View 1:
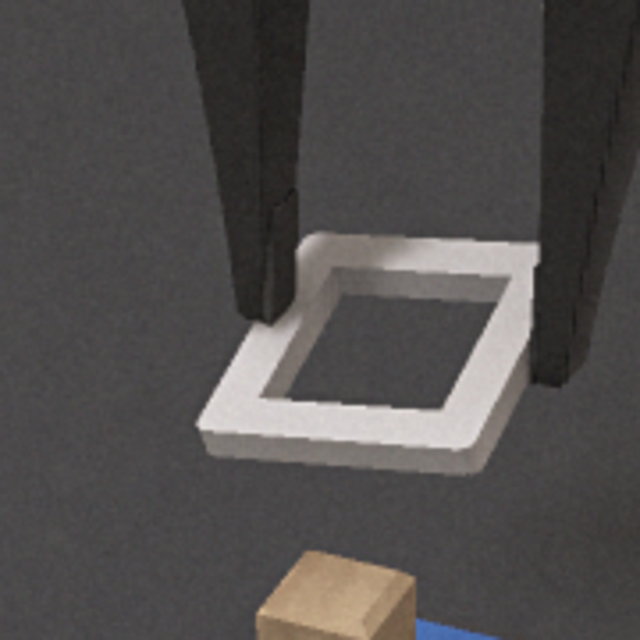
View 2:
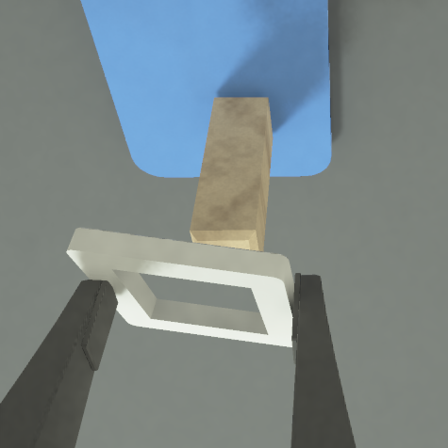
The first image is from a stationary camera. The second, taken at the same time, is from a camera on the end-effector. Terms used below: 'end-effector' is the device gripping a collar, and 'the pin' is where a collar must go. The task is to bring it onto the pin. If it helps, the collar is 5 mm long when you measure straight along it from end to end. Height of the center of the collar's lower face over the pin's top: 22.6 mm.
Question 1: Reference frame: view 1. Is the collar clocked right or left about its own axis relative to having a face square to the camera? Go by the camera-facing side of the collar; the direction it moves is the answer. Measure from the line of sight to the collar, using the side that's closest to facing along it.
Left

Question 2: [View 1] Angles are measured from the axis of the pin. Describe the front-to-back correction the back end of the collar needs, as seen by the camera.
Leaning away from the camera

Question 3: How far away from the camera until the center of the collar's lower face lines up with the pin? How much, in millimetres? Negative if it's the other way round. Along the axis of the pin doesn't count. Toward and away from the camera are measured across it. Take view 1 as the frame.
-17.5

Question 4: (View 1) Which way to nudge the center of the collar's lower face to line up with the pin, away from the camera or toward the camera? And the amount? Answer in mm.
17.5 mm toward

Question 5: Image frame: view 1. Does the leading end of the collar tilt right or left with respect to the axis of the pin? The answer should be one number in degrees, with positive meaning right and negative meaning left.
15

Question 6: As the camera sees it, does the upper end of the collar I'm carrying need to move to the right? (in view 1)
Yes
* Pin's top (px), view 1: (336, 584)
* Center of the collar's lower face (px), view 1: (395, 364)
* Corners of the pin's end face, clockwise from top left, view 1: (312, 550), (398, 571), (361, 619), (274, 598)
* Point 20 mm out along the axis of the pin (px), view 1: (336, 453)
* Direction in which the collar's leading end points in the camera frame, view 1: [0.27, 0.77, 0.58]
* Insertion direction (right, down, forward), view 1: [0.01, 0.87, 0.49]
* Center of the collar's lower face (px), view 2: (202, 283)
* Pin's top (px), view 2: (226, 256)
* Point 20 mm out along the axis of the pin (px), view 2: (217, 324)
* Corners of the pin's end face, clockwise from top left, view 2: (197, 241), (248, 240), (253, 270), (205, 271)
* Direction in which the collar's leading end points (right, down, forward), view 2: [0.12, -0.87, 0.48]
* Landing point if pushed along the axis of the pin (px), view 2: (215, 203)
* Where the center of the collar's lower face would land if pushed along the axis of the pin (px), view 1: (394, 510)

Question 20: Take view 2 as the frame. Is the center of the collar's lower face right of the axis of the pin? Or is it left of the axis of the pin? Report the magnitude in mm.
4.3 mm left

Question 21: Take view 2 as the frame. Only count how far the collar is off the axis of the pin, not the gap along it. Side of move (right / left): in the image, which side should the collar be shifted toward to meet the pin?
Right
